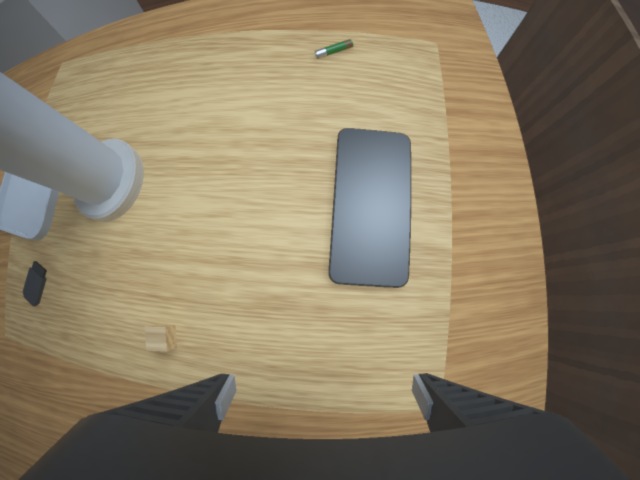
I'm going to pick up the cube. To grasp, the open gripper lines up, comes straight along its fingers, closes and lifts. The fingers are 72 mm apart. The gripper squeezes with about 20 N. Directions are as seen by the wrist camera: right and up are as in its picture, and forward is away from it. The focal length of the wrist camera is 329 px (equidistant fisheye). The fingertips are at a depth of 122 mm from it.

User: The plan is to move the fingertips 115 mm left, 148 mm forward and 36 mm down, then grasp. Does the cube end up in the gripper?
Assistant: No

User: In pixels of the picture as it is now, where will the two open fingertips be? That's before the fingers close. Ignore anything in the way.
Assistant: (158, 341) and (231, 347)

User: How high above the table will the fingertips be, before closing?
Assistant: 13 mm
